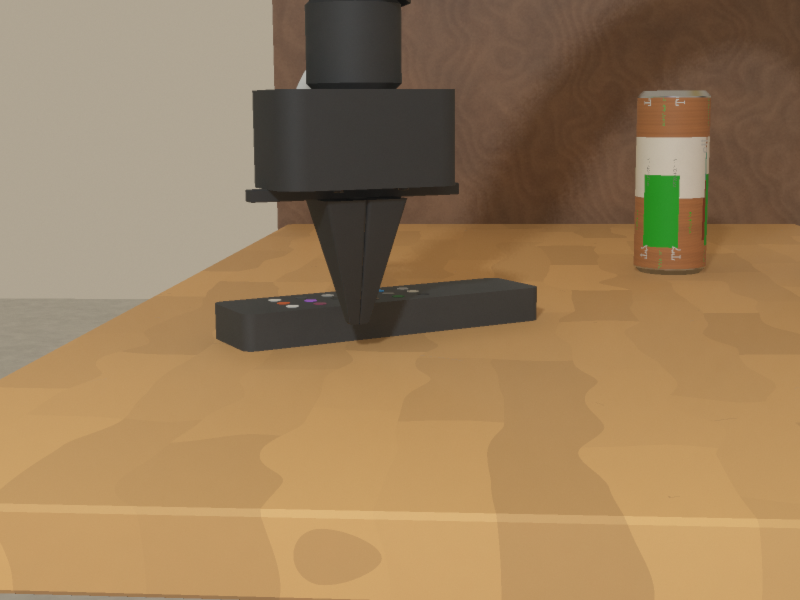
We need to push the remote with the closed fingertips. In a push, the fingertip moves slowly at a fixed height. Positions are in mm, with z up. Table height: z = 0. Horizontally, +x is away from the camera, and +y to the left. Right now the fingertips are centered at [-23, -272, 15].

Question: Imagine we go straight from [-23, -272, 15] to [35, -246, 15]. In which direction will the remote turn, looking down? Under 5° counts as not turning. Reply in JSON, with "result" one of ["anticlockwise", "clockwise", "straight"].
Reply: {"result": "clockwise"}
